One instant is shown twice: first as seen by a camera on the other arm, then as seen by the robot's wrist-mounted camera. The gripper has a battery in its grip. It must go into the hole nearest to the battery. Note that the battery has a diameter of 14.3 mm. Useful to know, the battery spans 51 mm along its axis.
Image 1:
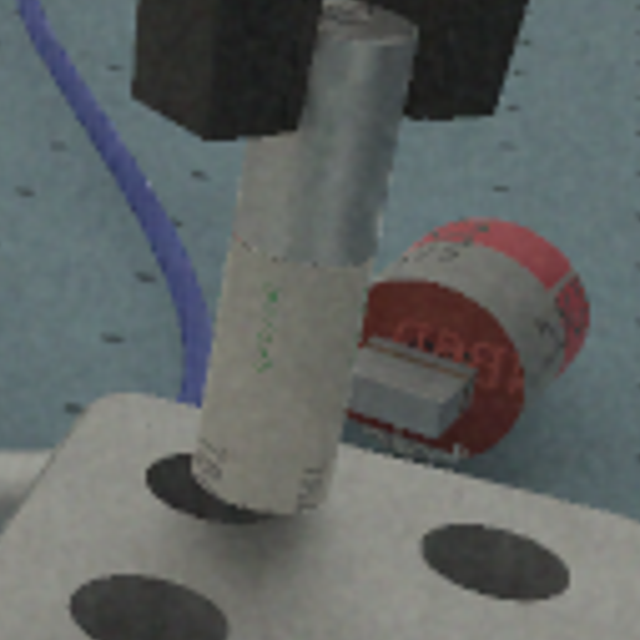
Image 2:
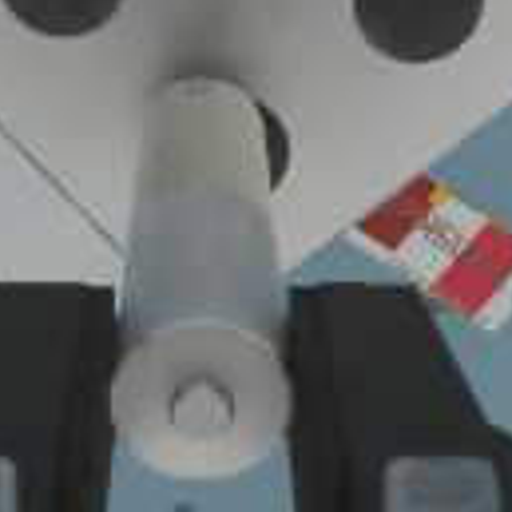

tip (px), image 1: [260, 481]
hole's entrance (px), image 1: [216, 487]
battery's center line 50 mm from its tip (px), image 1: [344, 16]
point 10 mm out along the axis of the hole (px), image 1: [232, 401]
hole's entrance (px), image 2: [226, 152]
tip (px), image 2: [202, 134]
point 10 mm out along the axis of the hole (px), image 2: [228, 190]
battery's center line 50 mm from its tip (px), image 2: [201, 404]
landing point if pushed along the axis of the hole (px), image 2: [202, 127]
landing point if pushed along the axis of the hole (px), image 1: [257, 498]

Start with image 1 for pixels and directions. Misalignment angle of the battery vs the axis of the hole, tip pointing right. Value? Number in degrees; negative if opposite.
1
